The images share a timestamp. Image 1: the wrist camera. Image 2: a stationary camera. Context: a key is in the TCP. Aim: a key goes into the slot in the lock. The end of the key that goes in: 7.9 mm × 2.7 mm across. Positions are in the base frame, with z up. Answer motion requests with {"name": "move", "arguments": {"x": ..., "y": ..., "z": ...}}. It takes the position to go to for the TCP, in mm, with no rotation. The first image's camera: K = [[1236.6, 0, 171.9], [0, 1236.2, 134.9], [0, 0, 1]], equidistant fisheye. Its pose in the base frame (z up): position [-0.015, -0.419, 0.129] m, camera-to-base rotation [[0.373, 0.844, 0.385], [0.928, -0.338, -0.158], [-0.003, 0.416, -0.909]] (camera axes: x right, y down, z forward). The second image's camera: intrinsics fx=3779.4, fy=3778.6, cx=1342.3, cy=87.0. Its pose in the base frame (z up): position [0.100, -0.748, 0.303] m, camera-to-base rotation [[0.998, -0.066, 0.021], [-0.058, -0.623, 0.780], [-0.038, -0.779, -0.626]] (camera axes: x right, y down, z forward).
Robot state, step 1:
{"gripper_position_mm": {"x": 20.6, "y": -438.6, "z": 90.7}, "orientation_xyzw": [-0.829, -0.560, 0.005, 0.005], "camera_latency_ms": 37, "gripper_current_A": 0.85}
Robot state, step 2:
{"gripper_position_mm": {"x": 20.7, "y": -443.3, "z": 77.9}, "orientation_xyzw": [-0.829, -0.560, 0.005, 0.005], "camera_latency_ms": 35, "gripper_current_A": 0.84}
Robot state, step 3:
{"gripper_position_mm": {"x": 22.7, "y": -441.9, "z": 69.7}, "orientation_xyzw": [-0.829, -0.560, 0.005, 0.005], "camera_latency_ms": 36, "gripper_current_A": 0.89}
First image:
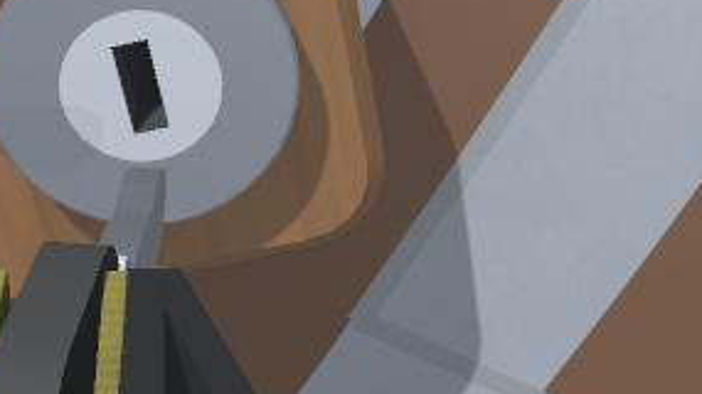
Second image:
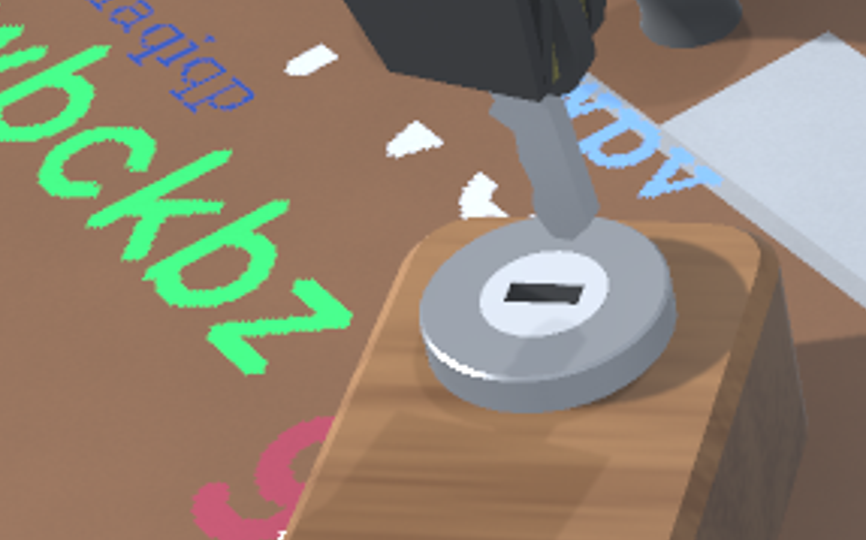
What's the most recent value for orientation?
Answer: [-0.829, -0.560, 0.005, 0.005]
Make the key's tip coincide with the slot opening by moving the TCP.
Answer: {"name": "move", "arguments": {"x": 18.5, "y": -441.1, "z": 60.2}}
